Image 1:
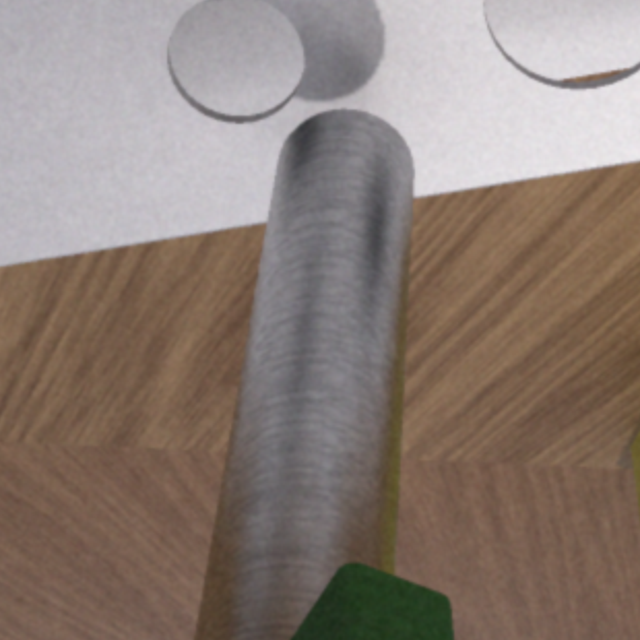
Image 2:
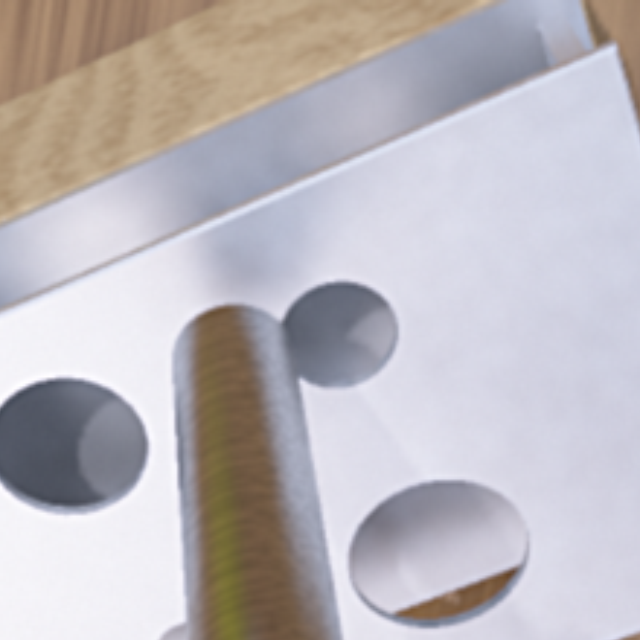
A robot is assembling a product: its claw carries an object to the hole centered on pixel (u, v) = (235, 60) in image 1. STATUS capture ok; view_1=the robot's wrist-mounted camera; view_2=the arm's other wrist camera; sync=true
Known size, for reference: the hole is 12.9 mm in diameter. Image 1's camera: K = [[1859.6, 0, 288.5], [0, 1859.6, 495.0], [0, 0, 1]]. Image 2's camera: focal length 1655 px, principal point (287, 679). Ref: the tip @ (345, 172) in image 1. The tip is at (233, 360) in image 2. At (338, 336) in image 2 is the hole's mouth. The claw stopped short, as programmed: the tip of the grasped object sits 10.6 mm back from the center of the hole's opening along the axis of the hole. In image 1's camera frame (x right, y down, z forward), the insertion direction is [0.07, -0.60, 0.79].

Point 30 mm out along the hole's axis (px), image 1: (199, 215)
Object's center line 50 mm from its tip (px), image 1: (308, 510)
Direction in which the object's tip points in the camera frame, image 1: [0.08, -0.60, 0.79]
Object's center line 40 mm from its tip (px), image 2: (260, 605)
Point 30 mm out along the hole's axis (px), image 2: (371, 494)
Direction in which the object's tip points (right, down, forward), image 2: [-0.08, -0.65, 0.76]
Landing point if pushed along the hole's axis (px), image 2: (227, 309)
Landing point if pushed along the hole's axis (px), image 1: (351, 120)
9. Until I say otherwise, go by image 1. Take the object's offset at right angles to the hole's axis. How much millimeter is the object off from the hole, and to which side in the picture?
11.7 mm to the right
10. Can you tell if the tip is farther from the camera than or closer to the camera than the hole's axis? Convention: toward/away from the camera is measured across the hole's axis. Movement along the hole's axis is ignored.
Farther
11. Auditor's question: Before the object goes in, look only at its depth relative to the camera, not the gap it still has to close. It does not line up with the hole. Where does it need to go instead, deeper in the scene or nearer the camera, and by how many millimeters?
Nearer the camera, 3.9 mm
